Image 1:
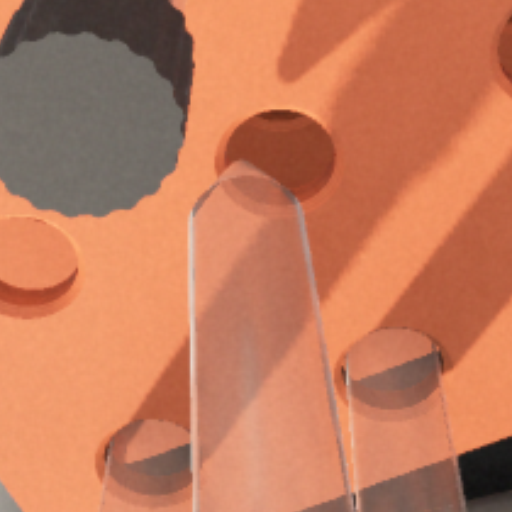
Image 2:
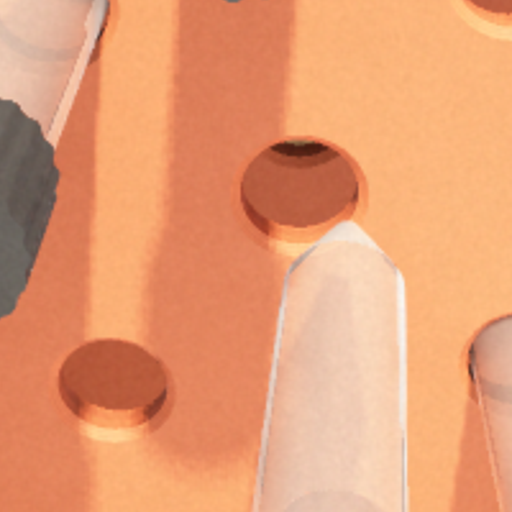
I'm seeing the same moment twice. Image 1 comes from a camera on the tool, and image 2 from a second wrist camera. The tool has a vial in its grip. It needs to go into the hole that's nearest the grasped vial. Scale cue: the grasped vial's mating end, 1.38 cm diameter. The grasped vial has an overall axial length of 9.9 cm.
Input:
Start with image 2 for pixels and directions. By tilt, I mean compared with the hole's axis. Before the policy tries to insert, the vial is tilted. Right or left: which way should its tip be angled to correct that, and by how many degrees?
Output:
Left, 3.9 degrees
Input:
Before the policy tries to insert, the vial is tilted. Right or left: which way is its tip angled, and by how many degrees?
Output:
Right, 3.9 degrees
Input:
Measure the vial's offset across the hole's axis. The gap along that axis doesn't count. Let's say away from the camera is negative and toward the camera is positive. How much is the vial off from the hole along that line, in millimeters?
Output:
-1.0 mm
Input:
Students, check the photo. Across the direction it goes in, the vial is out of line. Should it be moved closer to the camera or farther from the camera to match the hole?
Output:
Closer
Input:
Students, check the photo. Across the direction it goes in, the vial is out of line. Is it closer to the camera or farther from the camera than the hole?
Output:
Farther
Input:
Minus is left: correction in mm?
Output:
-5.7 mm
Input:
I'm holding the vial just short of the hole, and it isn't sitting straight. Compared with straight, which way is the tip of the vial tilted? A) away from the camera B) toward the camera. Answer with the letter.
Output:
B
